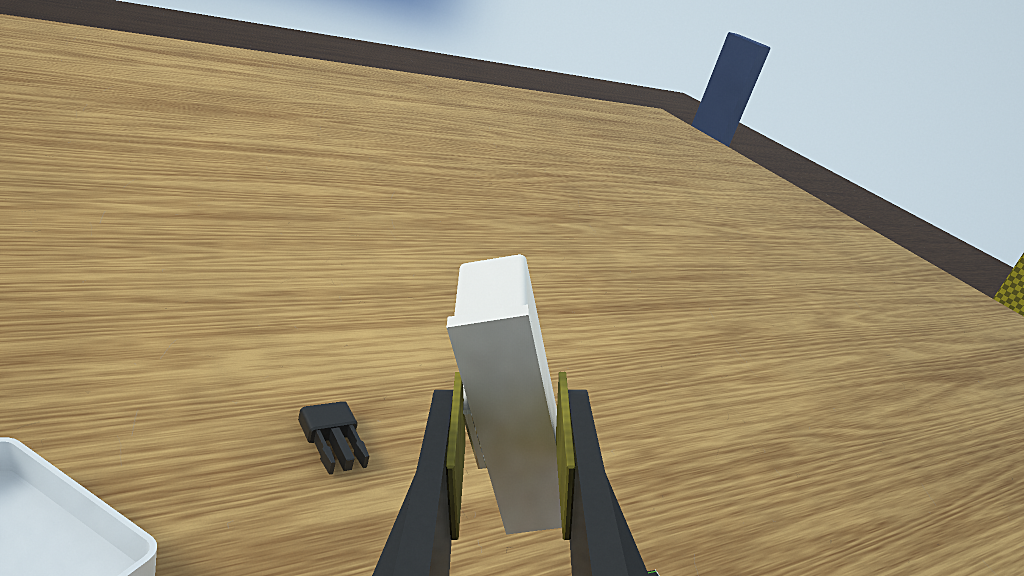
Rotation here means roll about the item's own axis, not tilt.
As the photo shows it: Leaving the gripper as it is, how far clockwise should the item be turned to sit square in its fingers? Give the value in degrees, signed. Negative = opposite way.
+10.6
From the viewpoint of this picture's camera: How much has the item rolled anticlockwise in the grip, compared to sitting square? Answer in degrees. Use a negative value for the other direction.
+10.6
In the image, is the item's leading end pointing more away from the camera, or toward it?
away
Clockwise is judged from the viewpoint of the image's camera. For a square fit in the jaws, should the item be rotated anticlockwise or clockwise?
clockwise
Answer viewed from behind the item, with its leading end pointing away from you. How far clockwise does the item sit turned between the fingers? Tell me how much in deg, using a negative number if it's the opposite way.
-10.6
